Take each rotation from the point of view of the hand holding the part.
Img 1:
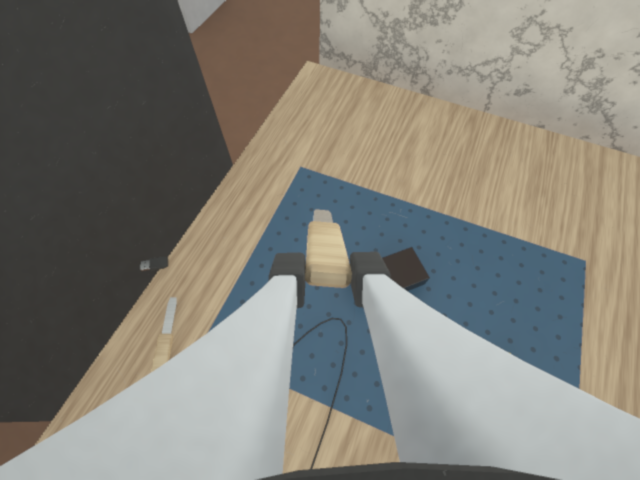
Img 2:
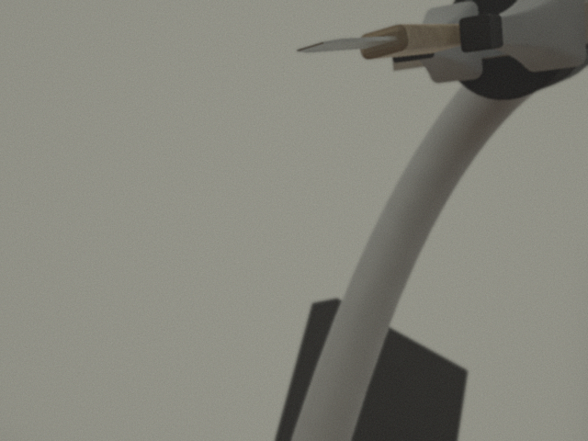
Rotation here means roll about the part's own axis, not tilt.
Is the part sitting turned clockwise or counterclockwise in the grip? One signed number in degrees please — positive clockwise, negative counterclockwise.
6
